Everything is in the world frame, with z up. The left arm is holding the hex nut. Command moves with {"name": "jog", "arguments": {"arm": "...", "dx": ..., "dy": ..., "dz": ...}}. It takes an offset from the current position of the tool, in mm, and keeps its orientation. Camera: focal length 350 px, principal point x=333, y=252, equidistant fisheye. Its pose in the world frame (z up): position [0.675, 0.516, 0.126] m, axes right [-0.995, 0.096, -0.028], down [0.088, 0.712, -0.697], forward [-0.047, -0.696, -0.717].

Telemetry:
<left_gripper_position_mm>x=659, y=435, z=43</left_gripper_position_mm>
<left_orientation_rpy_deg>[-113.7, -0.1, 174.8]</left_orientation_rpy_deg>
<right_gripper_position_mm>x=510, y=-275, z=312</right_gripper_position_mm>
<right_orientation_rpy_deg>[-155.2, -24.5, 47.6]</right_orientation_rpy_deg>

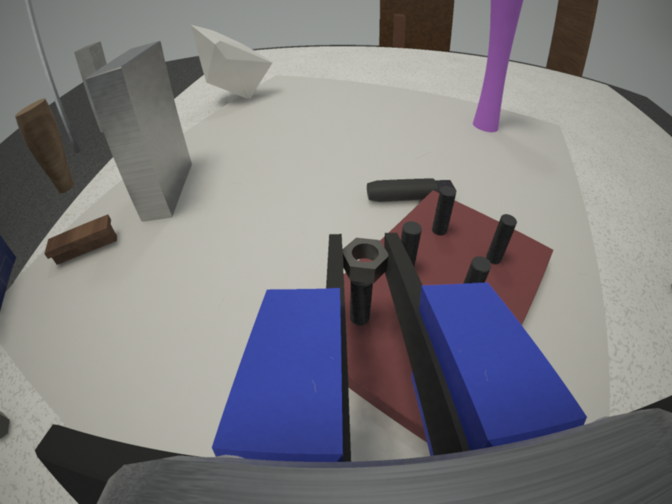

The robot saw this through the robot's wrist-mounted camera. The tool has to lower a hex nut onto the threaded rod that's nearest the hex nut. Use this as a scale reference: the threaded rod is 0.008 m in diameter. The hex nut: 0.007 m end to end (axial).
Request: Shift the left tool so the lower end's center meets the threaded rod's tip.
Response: {"name": "jog", "arguments": {"arm": "left", "dx": 0, "dy": -2, "dz": -7}}
